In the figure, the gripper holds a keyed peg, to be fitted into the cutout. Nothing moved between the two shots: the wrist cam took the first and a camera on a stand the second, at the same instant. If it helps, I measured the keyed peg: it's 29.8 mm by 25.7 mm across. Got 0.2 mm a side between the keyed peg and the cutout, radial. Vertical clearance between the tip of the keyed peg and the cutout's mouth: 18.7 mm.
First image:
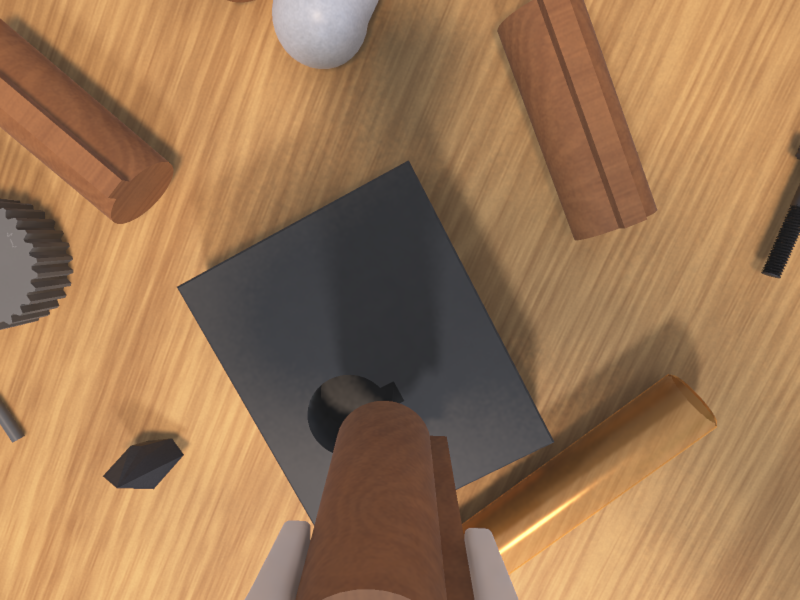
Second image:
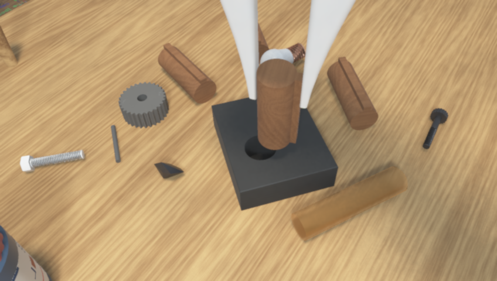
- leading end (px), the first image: (383, 445)
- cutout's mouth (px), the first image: (349, 416)
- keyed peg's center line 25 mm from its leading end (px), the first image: (380, 496)
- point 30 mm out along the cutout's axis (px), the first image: (335, 455)
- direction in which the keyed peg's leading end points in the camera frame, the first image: [0.01, -0.21, 0.98]
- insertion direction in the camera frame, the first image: [0.02, -0.12, 0.99]
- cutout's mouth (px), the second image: (260, 147)
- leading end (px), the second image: (274, 135)
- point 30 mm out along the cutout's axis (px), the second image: (260, 122)
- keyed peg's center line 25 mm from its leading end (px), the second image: (275, 115)
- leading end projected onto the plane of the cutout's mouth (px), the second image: (274, 151)
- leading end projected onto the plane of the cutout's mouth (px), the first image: (387, 421)
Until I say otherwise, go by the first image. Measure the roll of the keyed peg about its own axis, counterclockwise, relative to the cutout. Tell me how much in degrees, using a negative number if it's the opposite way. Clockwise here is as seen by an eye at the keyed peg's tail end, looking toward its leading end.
-31
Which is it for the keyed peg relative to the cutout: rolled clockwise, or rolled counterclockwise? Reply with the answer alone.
clockwise
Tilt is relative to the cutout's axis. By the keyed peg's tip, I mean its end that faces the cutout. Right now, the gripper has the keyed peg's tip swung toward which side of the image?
Left
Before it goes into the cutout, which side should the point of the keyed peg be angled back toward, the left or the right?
It should be angled back toward the right.
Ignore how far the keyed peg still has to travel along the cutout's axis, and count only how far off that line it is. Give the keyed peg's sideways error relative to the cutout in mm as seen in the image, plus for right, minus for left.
+12 mm
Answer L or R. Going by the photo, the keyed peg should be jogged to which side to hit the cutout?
L
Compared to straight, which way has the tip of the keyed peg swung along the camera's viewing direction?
Toward the camera
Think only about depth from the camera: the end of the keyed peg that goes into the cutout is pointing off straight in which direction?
Toward the camera
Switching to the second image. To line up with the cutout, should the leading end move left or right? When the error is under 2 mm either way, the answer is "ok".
left
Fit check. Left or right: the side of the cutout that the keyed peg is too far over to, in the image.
Right
